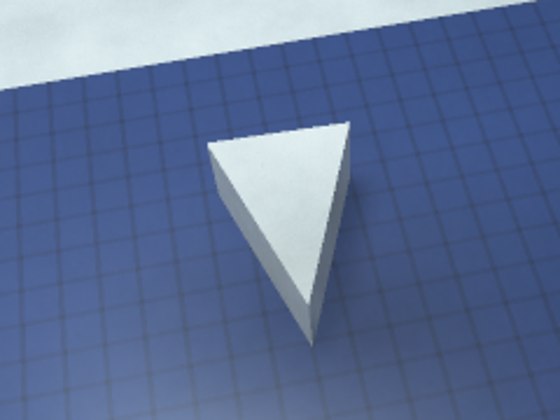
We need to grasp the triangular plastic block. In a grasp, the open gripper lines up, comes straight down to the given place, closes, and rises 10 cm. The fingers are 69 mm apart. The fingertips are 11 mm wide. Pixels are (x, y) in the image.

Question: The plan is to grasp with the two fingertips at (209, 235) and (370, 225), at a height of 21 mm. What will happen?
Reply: It's held firmly, and lifts cleanly.
